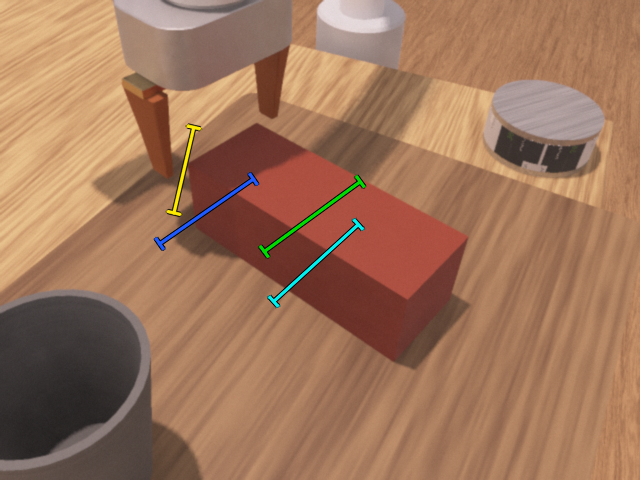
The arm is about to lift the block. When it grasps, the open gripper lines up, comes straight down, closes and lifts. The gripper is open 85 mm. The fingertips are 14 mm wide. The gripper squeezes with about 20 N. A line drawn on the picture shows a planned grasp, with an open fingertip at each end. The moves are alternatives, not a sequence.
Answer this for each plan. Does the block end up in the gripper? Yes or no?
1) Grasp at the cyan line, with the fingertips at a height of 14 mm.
Yes
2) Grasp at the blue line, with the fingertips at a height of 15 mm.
No
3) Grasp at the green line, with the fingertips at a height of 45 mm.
Yes
